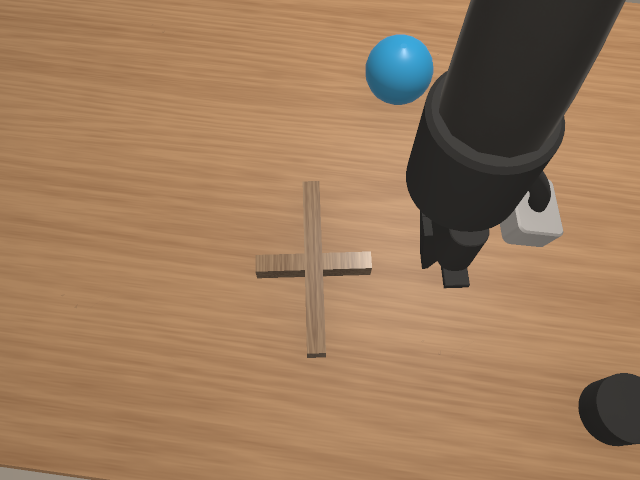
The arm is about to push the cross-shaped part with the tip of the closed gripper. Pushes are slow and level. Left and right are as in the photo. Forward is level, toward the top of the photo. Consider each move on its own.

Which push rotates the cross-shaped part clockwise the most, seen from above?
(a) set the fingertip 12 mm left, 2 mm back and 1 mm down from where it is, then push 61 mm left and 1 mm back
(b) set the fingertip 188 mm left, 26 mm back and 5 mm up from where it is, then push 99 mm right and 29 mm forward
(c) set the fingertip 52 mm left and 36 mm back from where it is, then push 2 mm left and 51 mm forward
(b)

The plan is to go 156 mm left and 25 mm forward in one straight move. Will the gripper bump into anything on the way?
Yes.

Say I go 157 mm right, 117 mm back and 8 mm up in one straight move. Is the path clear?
No

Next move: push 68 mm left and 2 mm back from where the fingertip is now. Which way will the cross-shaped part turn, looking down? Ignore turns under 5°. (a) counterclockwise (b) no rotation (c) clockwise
b

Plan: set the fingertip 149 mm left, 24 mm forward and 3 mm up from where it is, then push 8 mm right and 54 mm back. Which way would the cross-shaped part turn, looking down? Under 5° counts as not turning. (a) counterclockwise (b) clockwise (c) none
a

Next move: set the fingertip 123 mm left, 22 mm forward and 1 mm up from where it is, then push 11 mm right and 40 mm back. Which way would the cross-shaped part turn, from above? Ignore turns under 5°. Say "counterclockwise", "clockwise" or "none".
counterclockwise

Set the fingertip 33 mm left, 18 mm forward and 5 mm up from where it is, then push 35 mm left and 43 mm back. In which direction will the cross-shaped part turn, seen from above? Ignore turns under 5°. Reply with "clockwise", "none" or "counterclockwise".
clockwise

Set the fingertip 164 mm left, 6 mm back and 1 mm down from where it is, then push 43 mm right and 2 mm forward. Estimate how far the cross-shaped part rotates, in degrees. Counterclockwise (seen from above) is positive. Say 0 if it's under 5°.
0

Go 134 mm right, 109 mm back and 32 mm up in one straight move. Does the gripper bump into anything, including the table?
No

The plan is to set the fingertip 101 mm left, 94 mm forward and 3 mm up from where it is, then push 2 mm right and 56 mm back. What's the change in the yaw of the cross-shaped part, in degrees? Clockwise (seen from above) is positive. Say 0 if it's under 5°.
0

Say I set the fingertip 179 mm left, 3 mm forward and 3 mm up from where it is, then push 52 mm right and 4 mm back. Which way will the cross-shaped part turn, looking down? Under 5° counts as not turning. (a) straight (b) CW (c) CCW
a

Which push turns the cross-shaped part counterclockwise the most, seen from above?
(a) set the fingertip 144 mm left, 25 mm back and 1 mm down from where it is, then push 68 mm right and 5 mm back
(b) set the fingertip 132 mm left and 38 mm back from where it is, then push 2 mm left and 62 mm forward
(a)

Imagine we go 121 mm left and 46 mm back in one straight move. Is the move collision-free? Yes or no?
No

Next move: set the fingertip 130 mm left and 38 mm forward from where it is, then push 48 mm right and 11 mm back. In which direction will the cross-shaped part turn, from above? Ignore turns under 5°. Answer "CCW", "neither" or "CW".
CW
